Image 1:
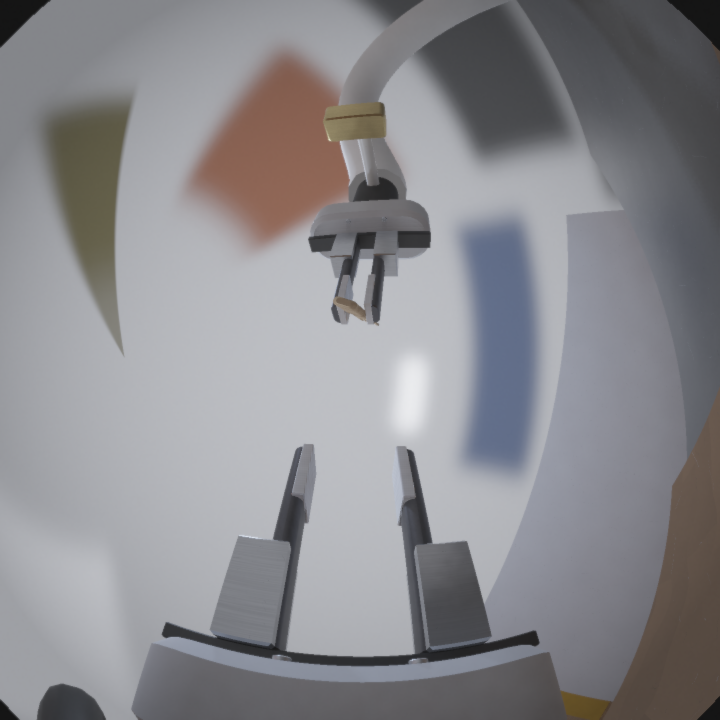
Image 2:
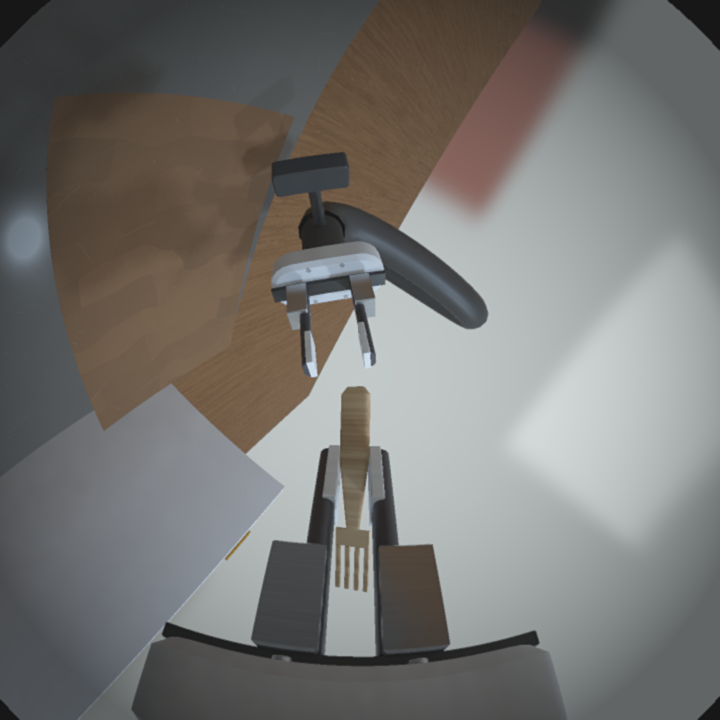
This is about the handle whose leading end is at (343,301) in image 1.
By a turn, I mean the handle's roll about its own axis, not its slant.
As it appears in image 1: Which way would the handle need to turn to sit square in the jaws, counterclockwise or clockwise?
counterclockwise
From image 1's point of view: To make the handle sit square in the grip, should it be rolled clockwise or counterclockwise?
counterclockwise
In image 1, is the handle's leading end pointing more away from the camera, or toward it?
toward
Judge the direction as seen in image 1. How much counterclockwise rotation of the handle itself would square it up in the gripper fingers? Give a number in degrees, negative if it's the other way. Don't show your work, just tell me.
18
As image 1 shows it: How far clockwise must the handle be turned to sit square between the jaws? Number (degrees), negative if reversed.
-18
